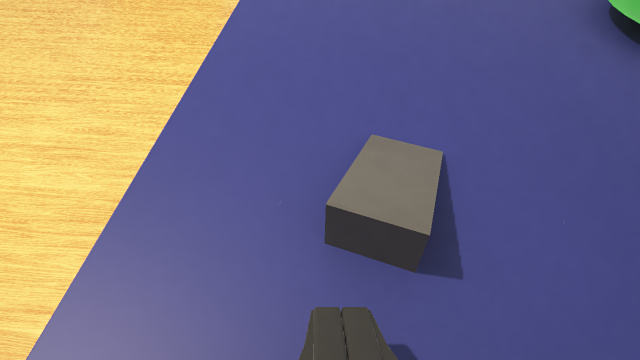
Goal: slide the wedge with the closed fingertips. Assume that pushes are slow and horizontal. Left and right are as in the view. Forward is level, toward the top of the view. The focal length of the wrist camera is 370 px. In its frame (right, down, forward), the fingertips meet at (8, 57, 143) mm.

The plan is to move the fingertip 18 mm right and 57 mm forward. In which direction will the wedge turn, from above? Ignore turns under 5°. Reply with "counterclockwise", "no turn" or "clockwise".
no turn
